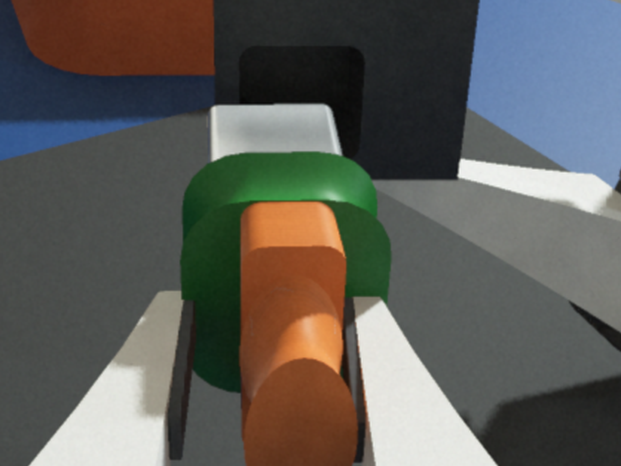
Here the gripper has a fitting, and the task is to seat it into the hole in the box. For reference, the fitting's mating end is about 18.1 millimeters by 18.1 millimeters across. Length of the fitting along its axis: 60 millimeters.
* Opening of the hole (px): (300, 105)
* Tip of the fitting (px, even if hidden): (268, 157)
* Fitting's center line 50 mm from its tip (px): (293, 374)
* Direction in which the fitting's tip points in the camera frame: [-0.05, -0.55, 0.84]
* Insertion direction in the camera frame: [-0.01, -0.52, 0.86]
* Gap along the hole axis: 20.4 mm
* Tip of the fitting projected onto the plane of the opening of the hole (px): (267, 103)
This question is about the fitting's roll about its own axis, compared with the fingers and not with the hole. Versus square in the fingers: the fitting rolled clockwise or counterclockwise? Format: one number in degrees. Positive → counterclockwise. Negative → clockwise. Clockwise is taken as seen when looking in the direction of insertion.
0
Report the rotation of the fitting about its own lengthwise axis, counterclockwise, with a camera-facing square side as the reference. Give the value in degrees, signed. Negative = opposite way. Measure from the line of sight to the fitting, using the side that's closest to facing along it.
-6
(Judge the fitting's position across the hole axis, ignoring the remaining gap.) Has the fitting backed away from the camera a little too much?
No
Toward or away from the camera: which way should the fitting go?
Away from the camera
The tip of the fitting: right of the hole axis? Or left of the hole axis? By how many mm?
Left, 5.6 mm
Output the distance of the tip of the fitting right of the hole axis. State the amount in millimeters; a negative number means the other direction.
-5.6
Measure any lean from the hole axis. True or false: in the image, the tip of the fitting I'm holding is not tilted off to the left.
False
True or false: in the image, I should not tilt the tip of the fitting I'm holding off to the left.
True
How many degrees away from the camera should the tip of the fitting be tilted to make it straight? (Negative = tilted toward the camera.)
2°
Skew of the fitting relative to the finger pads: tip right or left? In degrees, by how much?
Left, 4 degrees
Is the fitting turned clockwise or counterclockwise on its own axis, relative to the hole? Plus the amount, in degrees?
0 degrees
